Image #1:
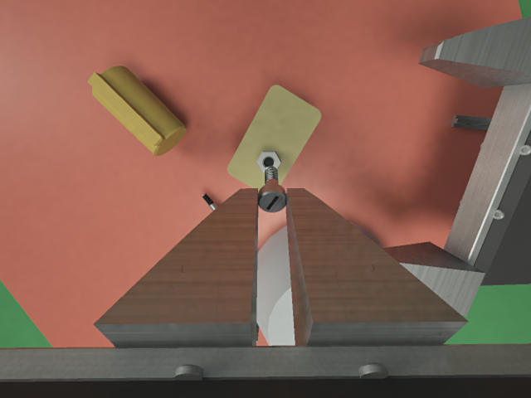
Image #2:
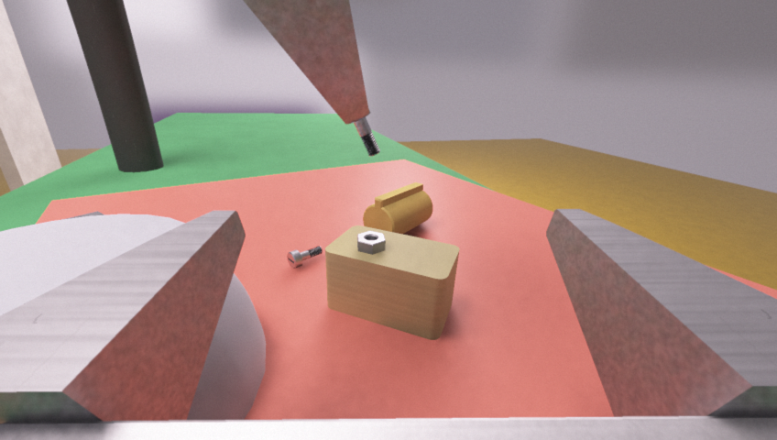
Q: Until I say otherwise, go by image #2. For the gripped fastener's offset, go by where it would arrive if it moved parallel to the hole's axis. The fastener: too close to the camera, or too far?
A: Too close
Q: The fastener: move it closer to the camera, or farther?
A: Farther
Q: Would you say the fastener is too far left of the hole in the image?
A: No
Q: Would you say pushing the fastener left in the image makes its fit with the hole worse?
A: No
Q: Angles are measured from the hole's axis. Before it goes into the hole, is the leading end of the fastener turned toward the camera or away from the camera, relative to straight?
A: away
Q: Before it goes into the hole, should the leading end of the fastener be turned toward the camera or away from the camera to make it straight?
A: toward
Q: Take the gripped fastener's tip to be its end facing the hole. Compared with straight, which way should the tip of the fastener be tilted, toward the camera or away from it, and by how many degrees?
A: Toward the camera, 6°
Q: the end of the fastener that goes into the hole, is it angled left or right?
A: right
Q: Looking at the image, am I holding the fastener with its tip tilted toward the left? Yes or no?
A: No
